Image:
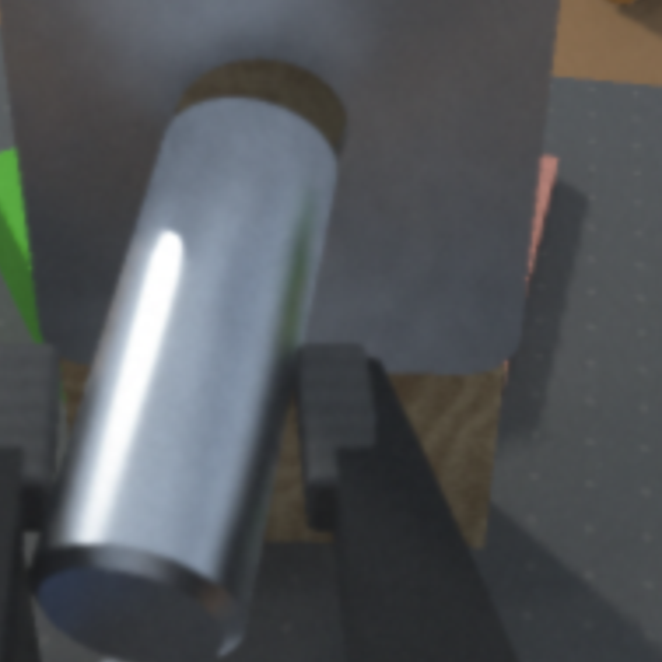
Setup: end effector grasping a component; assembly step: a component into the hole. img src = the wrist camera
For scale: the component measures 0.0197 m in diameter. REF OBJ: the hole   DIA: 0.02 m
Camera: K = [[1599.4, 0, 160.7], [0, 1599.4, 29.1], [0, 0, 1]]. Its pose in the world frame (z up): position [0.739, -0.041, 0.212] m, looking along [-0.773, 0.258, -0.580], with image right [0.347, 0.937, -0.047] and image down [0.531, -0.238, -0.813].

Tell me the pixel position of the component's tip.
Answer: (251, 151)

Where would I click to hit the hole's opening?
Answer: (260, 128)

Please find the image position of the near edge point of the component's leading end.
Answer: (252, 99)

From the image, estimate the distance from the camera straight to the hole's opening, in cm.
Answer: 18.3 cm

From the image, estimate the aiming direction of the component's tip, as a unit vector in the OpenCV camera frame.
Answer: [0.23, -0.66, 0.71]

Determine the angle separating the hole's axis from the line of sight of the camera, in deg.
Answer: 39.1 deg

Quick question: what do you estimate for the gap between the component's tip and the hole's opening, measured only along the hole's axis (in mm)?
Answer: 4.1 mm

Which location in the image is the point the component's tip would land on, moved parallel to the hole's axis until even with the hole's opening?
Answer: (252, 128)

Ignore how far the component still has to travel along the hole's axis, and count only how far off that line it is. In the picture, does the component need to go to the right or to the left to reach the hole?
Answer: It needs to go to the right.

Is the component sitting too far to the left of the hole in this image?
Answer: Yes

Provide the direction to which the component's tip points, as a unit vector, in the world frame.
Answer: [-0.82, 0.55, 0.12]

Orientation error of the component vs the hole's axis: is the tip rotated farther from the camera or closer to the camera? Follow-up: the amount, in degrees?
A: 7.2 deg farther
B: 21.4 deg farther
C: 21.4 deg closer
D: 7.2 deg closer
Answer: D

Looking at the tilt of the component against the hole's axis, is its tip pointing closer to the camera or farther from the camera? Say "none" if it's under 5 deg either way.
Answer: Closer

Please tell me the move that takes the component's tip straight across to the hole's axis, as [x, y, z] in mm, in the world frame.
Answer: [0.3, 0.8, 0.0]

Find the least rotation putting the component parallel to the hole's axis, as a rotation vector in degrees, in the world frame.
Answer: [-3, -6, 9]
